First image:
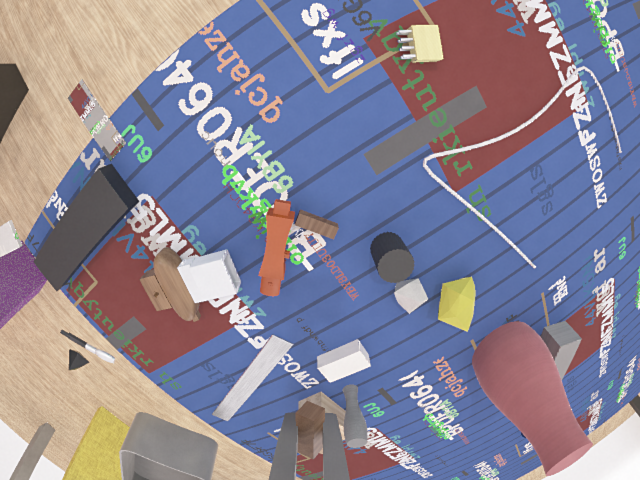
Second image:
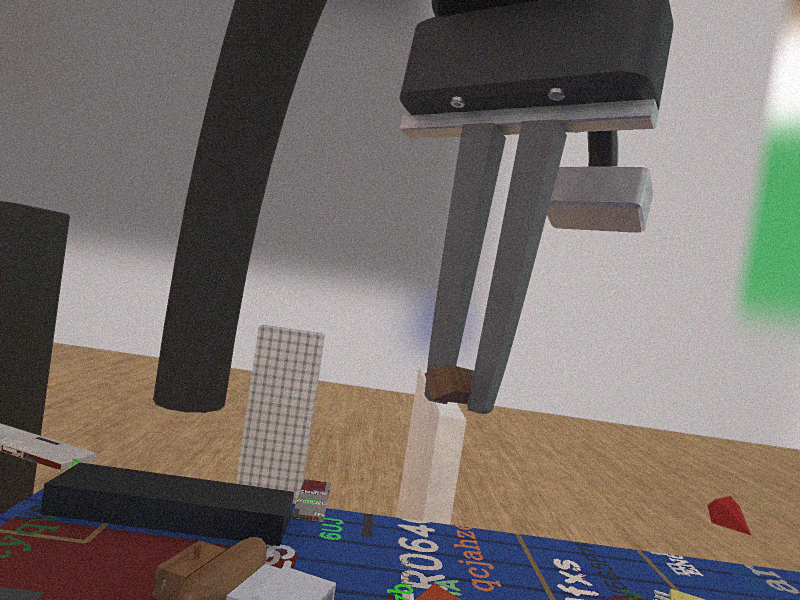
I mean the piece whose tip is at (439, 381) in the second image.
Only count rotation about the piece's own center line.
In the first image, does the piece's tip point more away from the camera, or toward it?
away
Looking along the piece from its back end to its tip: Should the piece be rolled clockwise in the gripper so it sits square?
no
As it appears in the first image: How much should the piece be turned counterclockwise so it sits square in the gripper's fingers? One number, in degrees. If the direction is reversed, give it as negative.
+31
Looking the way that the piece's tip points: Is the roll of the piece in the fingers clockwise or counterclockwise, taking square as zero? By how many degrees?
clockwise, 31°
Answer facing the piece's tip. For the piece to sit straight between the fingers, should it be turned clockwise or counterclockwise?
clockwise
